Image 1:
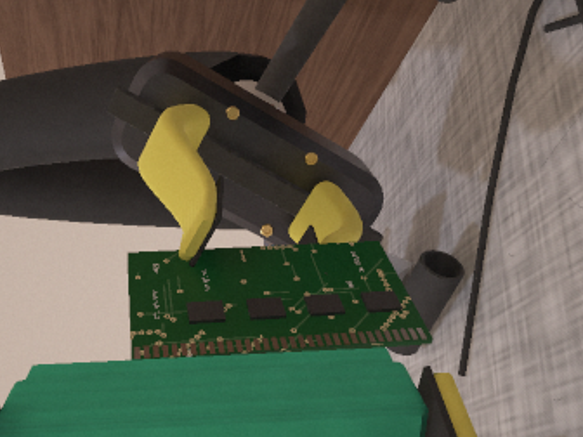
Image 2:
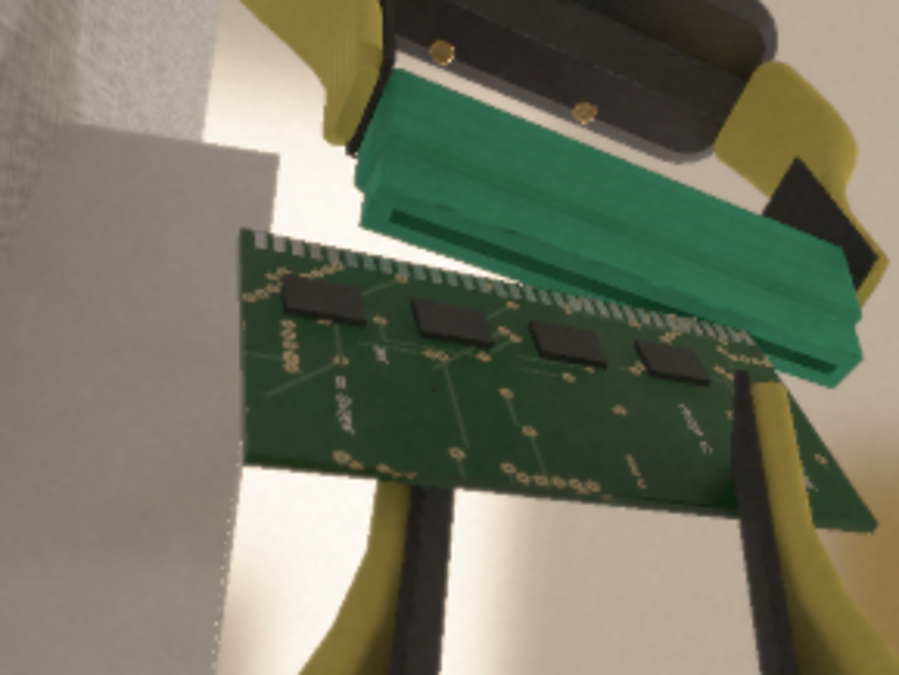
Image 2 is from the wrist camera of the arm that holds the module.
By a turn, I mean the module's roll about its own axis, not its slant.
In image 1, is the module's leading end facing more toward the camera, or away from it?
Toward

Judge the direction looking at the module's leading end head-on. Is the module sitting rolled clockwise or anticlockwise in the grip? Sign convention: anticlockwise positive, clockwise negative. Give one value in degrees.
26

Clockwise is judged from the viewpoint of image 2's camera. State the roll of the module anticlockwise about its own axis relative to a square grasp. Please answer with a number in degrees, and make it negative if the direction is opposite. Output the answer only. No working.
-26

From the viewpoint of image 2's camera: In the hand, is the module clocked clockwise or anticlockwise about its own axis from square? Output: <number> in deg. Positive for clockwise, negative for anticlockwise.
26

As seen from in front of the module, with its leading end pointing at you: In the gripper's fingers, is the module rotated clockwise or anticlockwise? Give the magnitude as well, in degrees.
Anticlockwise, 26 degrees
